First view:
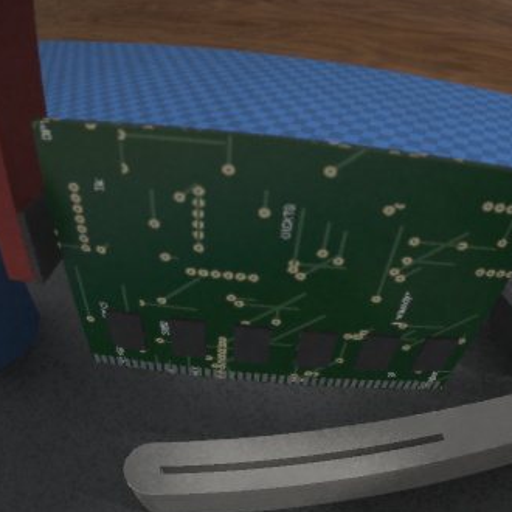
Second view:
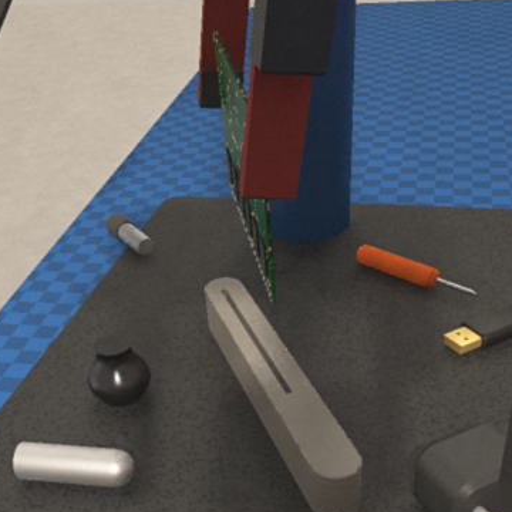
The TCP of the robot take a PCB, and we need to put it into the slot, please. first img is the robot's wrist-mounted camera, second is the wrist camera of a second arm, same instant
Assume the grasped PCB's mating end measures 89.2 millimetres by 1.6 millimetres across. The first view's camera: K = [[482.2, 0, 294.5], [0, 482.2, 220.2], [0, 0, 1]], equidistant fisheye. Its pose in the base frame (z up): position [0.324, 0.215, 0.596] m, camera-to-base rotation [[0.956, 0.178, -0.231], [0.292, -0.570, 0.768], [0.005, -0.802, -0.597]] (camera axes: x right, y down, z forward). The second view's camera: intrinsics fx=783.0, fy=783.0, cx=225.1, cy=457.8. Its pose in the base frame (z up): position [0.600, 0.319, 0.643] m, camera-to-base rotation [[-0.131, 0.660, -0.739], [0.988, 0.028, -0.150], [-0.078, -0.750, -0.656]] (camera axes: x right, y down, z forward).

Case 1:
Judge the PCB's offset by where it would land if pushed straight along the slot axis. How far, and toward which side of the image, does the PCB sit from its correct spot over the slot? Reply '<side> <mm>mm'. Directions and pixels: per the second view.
right 2mm
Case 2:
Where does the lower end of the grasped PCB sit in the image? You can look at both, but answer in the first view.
(270, 380)
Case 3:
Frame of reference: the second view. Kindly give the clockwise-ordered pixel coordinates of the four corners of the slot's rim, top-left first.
(221, 291), (226, 290), (291, 390), (285, 392)
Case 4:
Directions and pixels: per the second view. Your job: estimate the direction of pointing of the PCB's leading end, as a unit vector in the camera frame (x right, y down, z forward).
[0.11, 0.66, 0.74]
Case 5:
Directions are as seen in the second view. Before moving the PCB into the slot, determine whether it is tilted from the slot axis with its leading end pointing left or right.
Right
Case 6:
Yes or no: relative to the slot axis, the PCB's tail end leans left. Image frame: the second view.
Yes
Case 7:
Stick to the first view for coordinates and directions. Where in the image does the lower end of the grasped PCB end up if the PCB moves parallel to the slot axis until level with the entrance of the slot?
(274, 450)
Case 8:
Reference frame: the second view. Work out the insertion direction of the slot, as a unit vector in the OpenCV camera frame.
[0.08, 0.75, 0.66]
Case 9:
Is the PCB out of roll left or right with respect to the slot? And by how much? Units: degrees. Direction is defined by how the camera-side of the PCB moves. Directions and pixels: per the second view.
7.6 degrees left
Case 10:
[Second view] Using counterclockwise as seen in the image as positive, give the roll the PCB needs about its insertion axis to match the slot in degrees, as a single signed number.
7.6
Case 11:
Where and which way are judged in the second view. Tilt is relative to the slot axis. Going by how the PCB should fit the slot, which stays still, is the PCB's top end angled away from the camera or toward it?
The top end is angled 7.2 degrees toward the camera.
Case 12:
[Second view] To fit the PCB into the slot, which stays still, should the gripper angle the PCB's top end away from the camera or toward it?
Angle the top end 7.2 degrees away from the camera.
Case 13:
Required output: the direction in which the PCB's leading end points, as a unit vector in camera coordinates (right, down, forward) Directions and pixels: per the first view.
[-0.12, 0.77, 0.63]
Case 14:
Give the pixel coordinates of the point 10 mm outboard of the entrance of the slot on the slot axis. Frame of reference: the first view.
(306, 445)
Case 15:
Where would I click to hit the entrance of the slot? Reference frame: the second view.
(253, 336)
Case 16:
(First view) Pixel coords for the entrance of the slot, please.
(305, 459)
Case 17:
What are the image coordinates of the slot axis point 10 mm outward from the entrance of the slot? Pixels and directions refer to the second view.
(251, 316)
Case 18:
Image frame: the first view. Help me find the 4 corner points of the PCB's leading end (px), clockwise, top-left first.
(103, 358), (431, 384), (432, 389), (102, 363)
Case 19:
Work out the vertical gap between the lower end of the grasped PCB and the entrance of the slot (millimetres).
40
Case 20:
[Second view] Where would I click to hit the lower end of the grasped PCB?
(251, 241)
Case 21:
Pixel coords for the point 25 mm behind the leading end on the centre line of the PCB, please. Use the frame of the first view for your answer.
(280, 318)
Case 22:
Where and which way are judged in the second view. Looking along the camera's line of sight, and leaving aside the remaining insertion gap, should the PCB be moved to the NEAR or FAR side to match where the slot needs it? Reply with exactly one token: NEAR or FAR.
NEAR
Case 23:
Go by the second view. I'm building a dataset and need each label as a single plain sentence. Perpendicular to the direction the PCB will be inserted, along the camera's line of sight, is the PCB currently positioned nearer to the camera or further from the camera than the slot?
It is positioned further from the camera.
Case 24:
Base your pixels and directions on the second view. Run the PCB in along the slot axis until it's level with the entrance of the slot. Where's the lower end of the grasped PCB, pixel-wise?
(256, 323)
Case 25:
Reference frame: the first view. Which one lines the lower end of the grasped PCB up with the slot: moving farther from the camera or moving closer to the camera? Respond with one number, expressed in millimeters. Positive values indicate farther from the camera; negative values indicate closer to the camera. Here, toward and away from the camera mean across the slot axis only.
-3
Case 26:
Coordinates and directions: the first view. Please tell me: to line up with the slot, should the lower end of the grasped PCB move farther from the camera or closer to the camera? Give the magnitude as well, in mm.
3 mm closer
